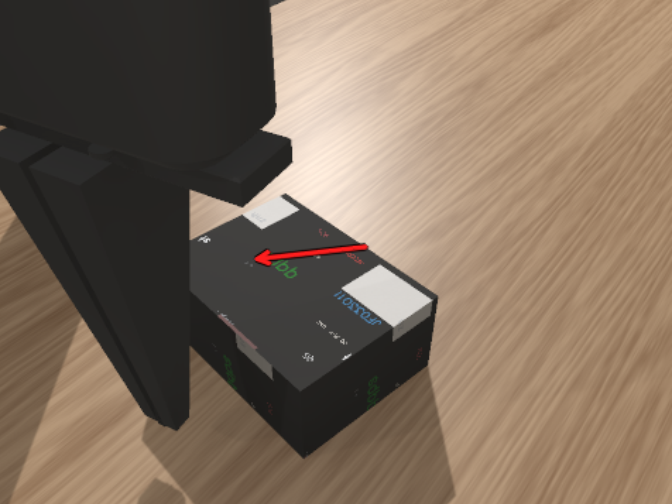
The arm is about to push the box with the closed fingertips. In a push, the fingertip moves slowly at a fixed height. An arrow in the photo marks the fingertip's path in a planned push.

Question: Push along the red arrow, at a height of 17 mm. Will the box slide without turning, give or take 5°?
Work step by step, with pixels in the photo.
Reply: The push goes from (365, 246) to (257, 258).
In the photo, it goes mostly left.
The center of mass is at (293, 312).
The push's line passes above the center of mass.
Pushing left, above the center of mass, turns it counterclockwise.
Answer: No
